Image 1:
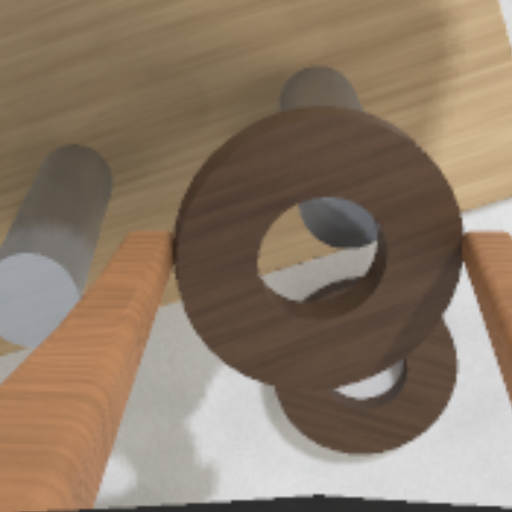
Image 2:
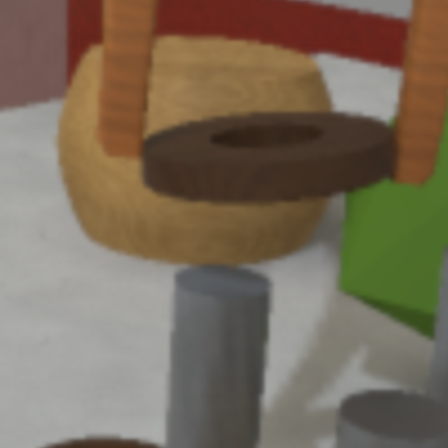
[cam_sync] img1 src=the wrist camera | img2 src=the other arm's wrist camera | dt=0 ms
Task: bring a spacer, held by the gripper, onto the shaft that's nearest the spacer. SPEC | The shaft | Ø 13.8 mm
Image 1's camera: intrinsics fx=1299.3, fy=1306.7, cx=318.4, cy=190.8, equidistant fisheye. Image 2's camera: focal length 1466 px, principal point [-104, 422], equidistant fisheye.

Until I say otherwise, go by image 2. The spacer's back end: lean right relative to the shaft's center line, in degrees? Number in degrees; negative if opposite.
-7
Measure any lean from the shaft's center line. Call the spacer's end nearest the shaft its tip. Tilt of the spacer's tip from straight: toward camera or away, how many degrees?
Toward, 2°
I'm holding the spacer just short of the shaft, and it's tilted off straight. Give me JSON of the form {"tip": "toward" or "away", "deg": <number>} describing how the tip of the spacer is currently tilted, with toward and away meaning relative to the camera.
{"tip": "toward", "deg": 2}
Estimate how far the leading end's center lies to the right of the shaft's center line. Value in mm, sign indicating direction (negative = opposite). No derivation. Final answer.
+5.5
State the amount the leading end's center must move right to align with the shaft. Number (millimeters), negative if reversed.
-5.5
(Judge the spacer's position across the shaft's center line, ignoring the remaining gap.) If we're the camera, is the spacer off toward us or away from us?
away from us
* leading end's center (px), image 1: [315, 243]
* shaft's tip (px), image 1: [349, 200]
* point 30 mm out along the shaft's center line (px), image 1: [374, 277]
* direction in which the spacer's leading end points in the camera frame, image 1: [-0.19, -0.34, 0.92]
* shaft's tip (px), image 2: [223, 280]
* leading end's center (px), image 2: [269, 172]
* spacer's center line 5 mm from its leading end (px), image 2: [266, 136]
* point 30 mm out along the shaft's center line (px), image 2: [234, 69]
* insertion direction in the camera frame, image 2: [0.02, 0.90, 0.43]
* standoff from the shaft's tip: 15.6 mm
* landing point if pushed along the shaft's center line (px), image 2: [262, 279]
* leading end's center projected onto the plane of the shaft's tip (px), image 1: [307, 206]
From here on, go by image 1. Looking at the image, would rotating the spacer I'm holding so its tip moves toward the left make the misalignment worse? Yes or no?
Yes
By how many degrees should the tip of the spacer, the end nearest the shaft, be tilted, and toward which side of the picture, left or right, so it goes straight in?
6° to the right
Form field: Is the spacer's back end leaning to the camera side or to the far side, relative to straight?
The back end leans 5° to the far side.
